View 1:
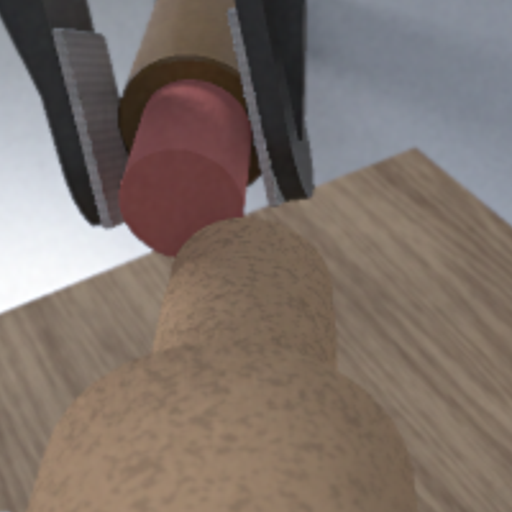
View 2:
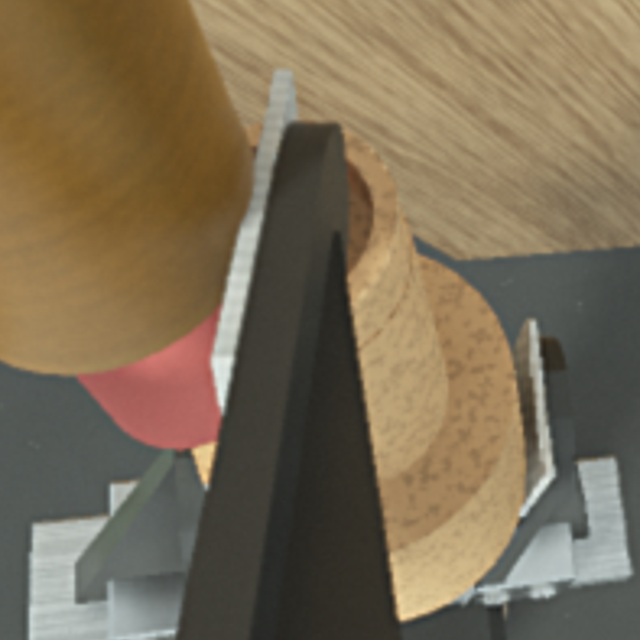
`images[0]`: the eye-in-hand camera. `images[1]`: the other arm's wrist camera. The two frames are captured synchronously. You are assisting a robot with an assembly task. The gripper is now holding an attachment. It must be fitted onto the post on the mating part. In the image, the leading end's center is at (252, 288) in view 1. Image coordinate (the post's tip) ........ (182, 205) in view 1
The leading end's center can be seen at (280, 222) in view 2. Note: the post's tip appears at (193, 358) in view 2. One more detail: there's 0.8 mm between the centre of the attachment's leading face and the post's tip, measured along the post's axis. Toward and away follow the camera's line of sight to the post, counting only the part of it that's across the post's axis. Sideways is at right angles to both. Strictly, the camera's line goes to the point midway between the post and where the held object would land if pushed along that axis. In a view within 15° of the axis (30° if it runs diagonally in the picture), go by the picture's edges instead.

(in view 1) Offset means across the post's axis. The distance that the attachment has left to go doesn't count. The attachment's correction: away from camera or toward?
Toward the camera.
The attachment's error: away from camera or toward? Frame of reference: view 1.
Away from the camera.
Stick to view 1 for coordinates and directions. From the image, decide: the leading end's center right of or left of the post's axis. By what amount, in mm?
9.8 mm right
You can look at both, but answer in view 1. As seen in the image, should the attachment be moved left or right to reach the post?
Left
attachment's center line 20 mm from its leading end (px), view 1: (246, 363)
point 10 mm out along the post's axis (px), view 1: (175, 239)
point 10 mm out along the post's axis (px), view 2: (218, 397)
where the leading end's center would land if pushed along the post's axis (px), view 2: (278, 218)
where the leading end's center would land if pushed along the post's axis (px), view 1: (252, 285)
